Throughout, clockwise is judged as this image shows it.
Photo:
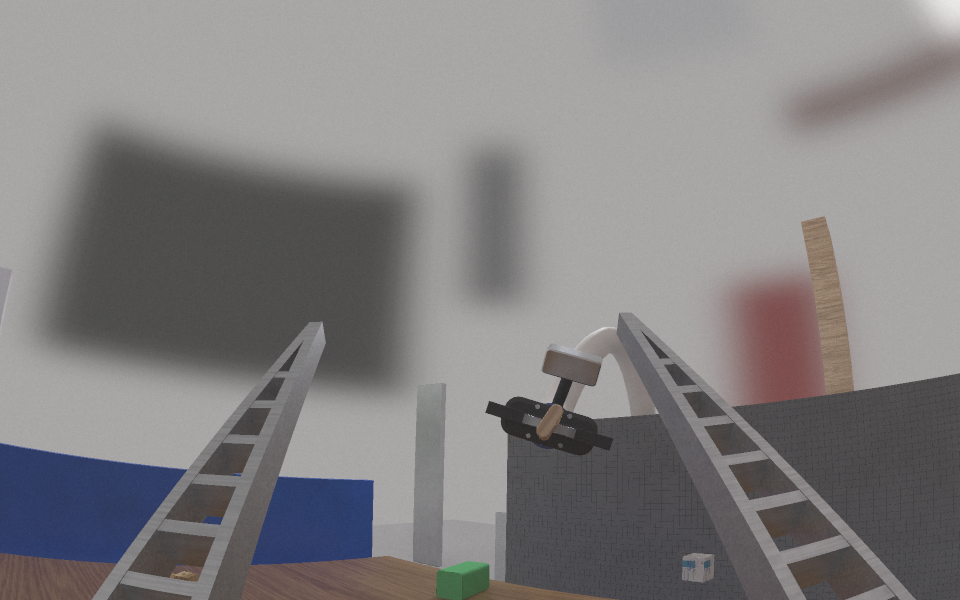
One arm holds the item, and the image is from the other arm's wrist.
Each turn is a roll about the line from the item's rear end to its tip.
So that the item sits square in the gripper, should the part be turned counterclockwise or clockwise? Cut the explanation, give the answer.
counterclockwise
